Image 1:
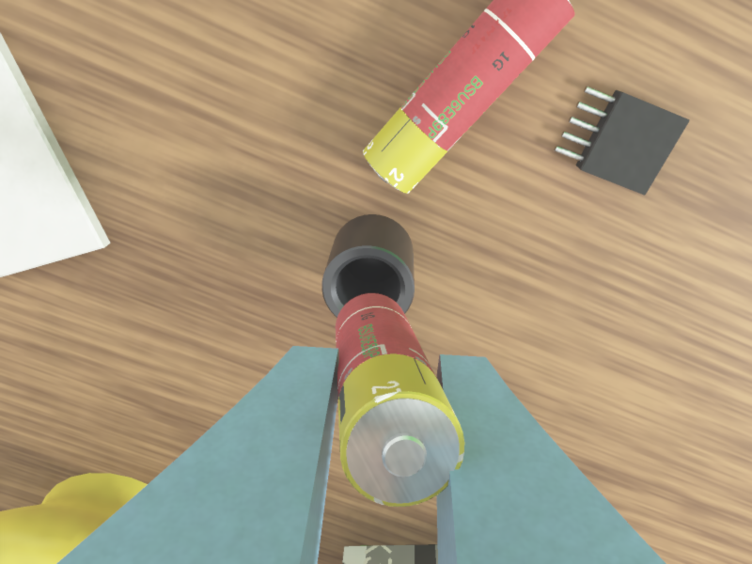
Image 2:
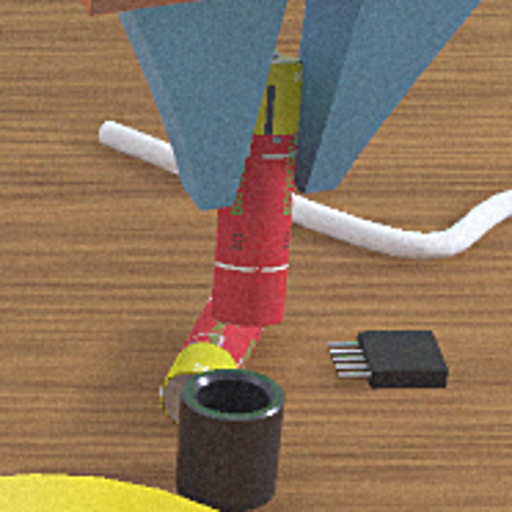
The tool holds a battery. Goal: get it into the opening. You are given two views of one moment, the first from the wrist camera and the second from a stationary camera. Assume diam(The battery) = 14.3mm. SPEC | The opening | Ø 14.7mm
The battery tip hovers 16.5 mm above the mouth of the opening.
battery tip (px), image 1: [371, 327]
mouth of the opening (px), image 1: [367, 289]
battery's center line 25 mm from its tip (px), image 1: [382, 372]
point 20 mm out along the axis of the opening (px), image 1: [361, 335]
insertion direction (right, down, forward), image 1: [0.05, -0.42, 0.90]
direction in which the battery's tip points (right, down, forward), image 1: [-0.08, -0.20, 0.98]
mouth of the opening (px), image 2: [232, 392]
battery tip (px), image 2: [247, 319]
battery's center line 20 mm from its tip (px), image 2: [254, 217]
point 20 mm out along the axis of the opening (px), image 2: [240, 303]
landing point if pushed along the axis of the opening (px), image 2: [241, 392]
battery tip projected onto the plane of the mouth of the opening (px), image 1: [375, 291]

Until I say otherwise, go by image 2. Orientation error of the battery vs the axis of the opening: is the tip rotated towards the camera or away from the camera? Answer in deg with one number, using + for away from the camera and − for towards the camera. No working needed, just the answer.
-15

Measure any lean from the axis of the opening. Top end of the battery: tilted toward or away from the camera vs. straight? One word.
away

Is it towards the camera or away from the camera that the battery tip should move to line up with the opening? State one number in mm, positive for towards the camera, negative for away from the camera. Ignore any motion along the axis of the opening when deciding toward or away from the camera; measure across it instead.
0.5

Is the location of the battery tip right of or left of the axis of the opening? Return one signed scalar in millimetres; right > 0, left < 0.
1.6

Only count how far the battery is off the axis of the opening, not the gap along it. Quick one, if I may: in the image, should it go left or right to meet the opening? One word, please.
left

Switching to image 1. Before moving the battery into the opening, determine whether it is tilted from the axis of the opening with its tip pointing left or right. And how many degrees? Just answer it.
6 degrees left

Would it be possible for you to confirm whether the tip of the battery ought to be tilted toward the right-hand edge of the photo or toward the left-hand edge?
It ought to be tilted toward the right-hand edge.
